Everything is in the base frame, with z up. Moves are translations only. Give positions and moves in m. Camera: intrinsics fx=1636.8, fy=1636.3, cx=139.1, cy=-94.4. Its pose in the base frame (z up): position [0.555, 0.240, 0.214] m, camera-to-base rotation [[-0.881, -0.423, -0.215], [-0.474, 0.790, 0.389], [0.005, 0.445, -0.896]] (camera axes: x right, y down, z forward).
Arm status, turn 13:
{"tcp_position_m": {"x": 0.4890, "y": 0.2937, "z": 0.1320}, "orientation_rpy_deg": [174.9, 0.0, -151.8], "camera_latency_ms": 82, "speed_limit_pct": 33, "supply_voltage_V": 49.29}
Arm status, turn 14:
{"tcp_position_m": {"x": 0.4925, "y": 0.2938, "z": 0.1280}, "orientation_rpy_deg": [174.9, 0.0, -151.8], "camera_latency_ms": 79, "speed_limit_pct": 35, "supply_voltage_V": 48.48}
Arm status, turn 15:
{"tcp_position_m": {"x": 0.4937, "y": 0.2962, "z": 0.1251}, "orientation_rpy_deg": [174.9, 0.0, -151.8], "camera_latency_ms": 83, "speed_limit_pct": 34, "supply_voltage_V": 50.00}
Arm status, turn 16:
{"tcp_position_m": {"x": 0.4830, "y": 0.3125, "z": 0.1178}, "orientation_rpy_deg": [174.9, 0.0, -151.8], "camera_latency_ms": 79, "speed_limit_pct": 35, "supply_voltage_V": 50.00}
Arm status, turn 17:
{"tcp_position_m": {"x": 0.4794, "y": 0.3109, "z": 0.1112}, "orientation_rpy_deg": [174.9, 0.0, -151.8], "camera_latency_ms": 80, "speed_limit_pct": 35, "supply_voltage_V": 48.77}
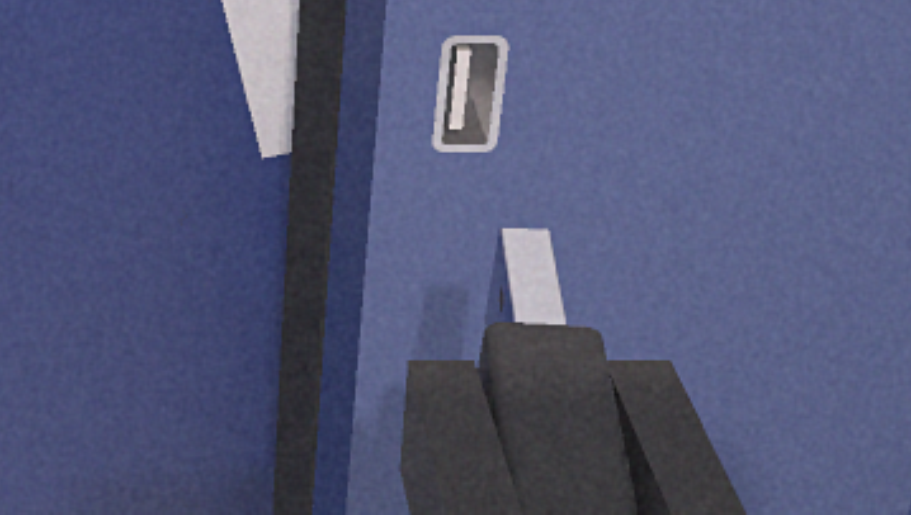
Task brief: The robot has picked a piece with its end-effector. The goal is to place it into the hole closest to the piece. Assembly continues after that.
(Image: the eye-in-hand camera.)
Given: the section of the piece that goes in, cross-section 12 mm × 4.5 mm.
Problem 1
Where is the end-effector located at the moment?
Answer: {"x": 0.4794, "y": 0.3109, "z": 0.1112}
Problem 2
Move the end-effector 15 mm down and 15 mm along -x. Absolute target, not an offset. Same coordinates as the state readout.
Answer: {"x": 0.4644, "y": 0.3109, "z": 0.0962}
